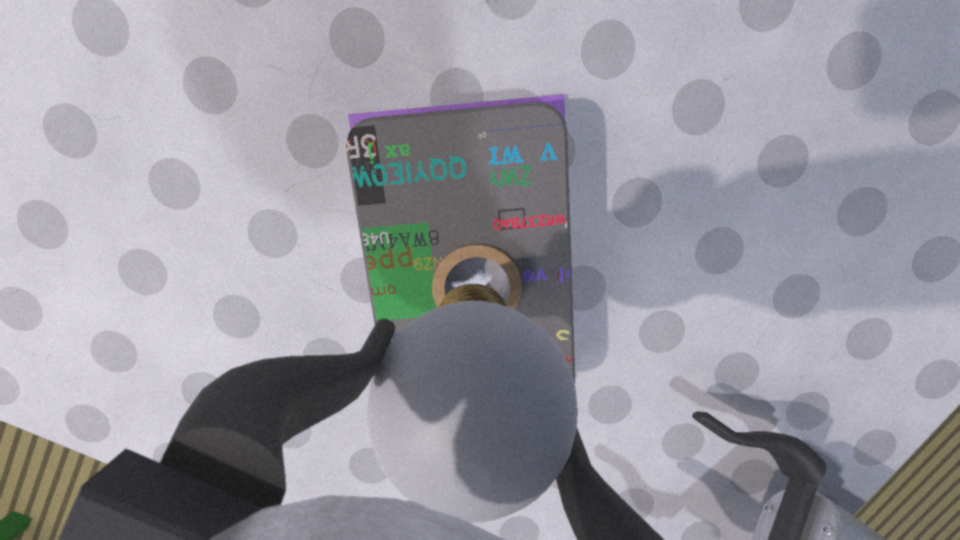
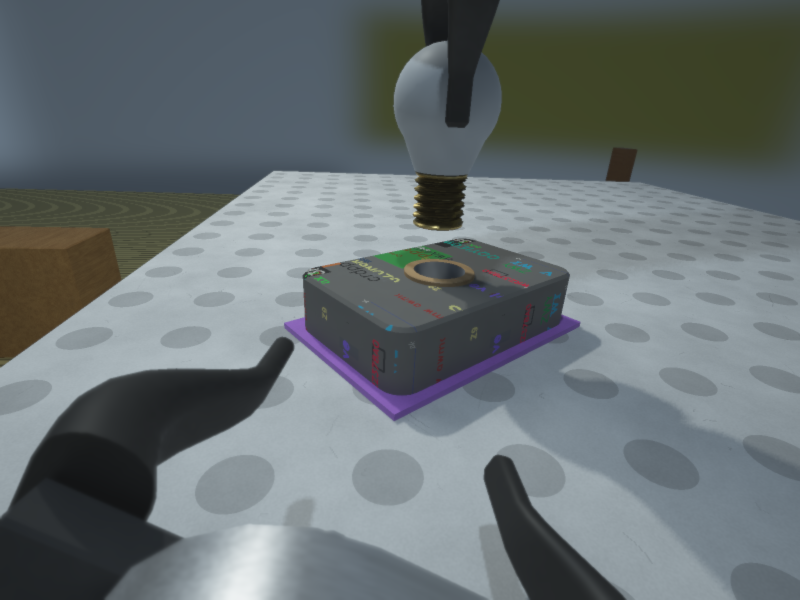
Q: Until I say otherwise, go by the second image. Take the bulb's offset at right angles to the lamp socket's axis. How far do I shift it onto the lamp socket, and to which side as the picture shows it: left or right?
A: 2.9 mm to the right

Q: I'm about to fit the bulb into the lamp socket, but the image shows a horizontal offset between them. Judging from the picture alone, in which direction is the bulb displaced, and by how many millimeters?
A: Left, 2.9 mm.

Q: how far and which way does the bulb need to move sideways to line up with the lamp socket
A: 2.9 mm right
